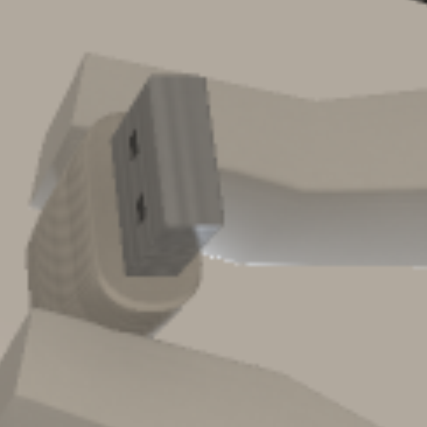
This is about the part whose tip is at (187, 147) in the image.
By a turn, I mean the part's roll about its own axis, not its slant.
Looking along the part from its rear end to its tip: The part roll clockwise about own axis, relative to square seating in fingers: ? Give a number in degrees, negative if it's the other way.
+17
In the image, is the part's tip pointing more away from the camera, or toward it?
toward
